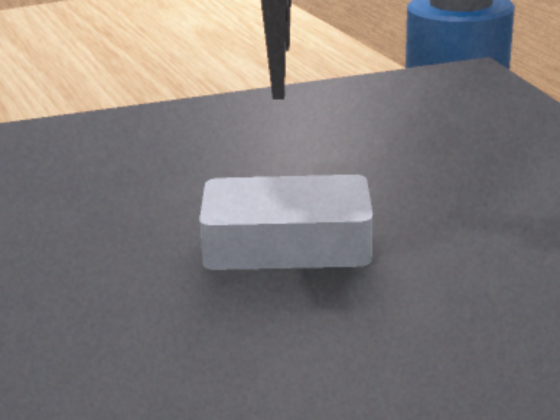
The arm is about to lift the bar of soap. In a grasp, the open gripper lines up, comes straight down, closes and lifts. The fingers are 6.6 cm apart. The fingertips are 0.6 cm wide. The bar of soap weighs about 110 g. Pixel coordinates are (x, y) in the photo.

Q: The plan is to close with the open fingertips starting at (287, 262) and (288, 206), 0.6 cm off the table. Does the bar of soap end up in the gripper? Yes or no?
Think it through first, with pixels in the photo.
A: Way in: clear.
The fingers overlap it by 2.0 cm from their tips.
Width at the pads: 5.7 cm
Once gripped, the pads press on it head-on.
Weight: about 110 g
Center of mass: (286, 220), 0.1 cm horizontally from the middle of where it's gripped
The pads can hold that.
Answer: Yes
